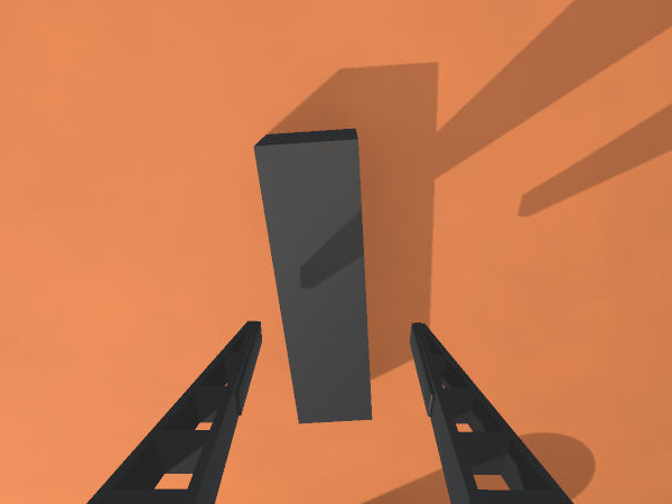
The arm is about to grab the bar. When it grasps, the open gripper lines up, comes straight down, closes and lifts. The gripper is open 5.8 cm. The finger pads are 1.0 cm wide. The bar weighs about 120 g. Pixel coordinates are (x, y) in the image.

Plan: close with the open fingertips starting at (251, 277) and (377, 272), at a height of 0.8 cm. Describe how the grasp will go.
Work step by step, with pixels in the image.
Way in: clear.
The fingers overlap it by 1.8 cm from their tips.
Width at the pads: 3.6 cm
Once gripped, the pads press on it head-on.
Weight: about 120 g
Center of mass: (324, 290), 0.6 cm horizontally from the middle of where it's gripped
The pads can hold that.
Answer: It's held firmly, and lifts cleanly.
